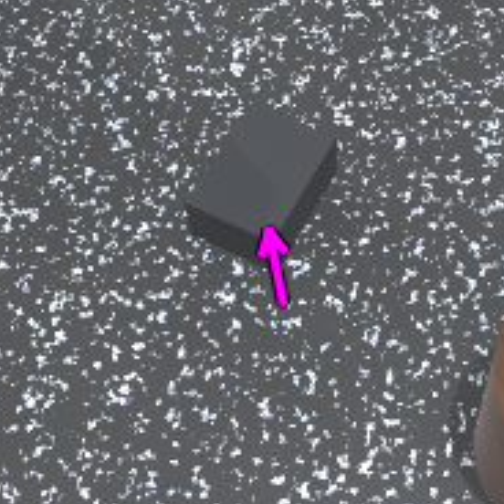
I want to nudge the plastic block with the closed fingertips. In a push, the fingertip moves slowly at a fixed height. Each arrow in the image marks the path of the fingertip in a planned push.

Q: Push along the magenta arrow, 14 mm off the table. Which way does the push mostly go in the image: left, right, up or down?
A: up

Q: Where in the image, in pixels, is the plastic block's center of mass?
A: (263, 186)

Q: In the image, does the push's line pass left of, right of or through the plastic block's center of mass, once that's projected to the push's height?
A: Through it

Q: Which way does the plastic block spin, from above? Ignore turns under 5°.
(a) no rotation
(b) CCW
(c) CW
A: a
